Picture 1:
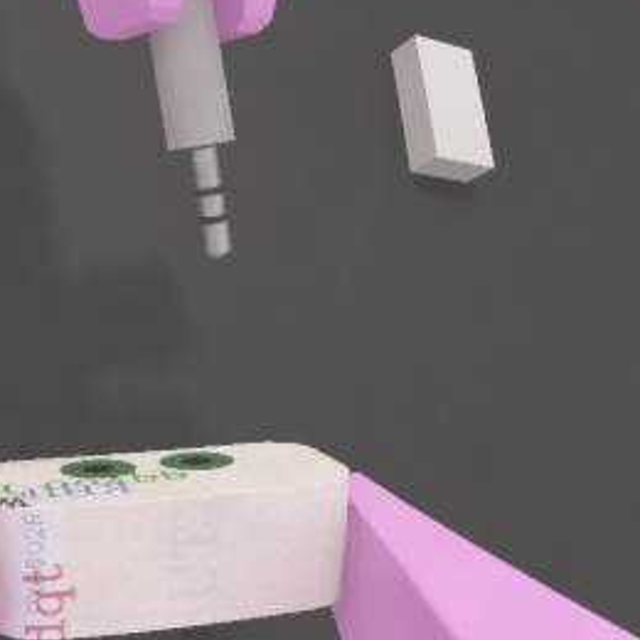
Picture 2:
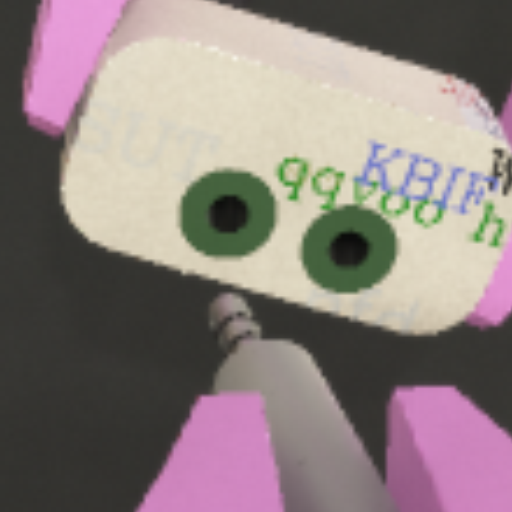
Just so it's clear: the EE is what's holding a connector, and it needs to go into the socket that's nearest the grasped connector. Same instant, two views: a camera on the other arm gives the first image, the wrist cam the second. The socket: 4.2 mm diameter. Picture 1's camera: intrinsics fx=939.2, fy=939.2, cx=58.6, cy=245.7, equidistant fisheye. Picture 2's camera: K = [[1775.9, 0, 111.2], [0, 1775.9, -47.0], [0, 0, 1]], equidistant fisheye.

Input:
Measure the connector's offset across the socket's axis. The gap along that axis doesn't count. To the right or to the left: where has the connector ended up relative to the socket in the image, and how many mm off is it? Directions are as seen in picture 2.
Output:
To the left, 1 mm
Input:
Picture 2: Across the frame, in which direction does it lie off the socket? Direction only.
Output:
left
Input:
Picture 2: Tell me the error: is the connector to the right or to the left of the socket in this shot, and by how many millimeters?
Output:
To the left, 1 millimeter
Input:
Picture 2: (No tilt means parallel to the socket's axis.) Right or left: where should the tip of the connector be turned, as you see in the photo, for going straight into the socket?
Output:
right
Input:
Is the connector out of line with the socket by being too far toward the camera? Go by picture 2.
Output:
Yes
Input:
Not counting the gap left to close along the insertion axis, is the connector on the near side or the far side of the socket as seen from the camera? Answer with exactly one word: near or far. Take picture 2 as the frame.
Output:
near
